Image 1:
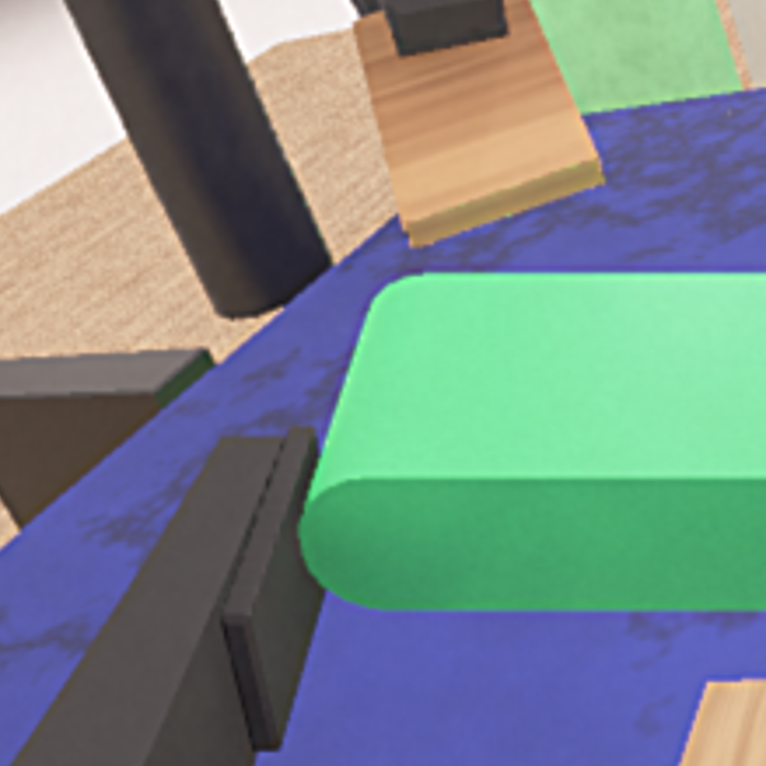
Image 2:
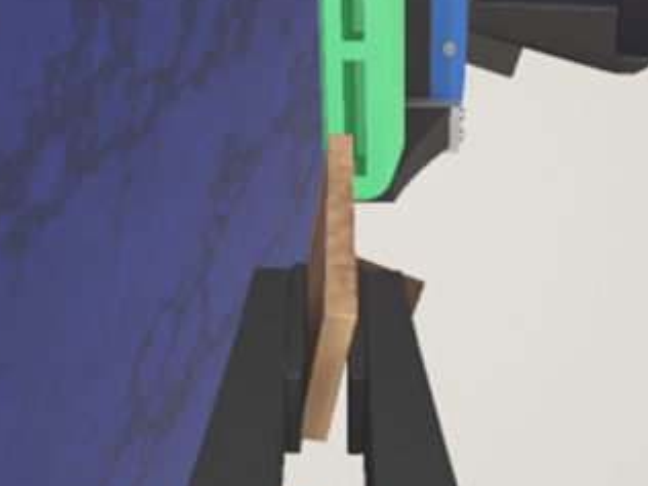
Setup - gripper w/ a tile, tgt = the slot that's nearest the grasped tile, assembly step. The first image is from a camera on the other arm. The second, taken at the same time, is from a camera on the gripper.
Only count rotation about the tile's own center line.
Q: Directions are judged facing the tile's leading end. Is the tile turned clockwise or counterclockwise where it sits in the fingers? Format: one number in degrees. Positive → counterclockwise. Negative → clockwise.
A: 8

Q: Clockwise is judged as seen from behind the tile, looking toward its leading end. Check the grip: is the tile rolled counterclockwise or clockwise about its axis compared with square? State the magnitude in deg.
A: Clockwise, 8°

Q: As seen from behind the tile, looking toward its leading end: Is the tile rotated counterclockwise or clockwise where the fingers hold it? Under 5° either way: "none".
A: Clockwise

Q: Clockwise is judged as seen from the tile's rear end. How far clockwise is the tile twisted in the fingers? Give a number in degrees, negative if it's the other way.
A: 8

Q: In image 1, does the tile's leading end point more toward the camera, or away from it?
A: Toward
